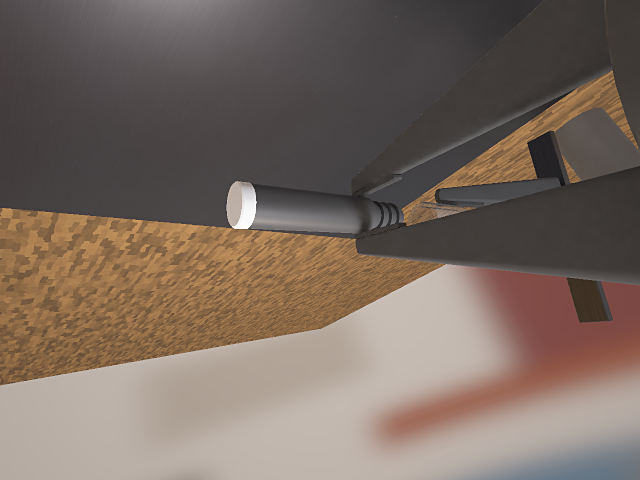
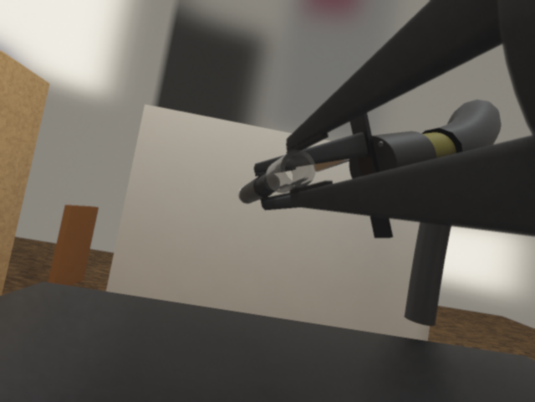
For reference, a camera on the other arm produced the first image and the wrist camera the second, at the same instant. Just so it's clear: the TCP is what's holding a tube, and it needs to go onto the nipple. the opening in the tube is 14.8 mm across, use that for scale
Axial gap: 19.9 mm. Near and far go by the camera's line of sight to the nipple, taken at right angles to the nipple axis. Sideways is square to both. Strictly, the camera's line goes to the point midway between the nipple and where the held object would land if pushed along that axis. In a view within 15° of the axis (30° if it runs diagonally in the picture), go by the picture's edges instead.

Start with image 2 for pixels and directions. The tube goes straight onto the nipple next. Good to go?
Yes. It's lined up and straight, so guide it straight on.
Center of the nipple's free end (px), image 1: (395, 218)
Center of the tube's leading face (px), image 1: (422, 220)
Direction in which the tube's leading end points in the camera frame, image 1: [-0.83, -0.02, -0.56]
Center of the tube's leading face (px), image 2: (281, 177)
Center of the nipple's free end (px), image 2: (272, 181)
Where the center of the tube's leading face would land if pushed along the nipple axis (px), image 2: (272, 181)
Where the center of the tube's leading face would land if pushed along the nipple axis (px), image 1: (395, 218)
